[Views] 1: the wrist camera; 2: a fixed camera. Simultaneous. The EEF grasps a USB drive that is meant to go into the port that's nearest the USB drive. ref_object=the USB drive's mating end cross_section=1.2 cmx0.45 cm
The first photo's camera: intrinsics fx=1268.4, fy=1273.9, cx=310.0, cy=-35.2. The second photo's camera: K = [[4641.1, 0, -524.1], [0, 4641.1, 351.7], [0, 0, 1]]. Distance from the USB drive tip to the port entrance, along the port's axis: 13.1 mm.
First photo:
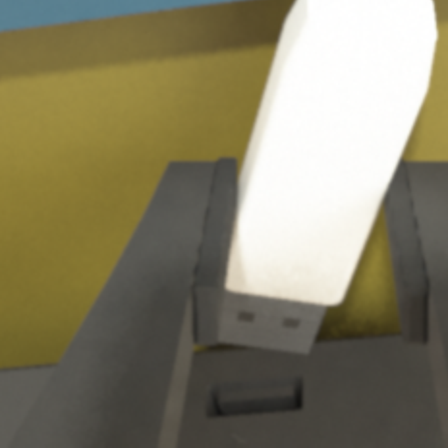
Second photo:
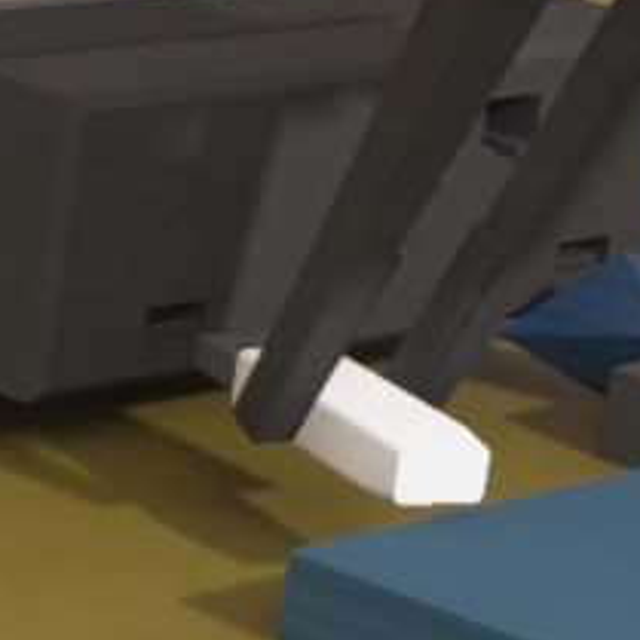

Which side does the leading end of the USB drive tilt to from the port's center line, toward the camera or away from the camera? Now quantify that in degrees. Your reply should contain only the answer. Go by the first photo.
7° away
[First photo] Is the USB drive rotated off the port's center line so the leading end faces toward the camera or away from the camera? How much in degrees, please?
7° away
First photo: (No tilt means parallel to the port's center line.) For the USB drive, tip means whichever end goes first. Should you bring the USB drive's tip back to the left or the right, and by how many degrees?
The right, 21°
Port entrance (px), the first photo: x=254, y=396
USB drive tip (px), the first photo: x=259, y=332
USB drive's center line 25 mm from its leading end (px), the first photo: x=306, y=195
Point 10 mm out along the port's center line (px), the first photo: x=240, y=349
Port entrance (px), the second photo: x=175, y=321
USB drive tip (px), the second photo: x=237, y=350
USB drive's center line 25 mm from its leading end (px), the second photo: x=331, y=407
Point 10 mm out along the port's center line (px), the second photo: x=233, y=341
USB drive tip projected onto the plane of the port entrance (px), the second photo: x=161, y=323
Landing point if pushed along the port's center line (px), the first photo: x=277, y=394
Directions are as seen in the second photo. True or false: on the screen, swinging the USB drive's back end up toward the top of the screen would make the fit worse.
False
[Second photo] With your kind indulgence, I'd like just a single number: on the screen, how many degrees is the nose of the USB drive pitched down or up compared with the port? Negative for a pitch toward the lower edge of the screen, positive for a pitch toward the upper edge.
+7°
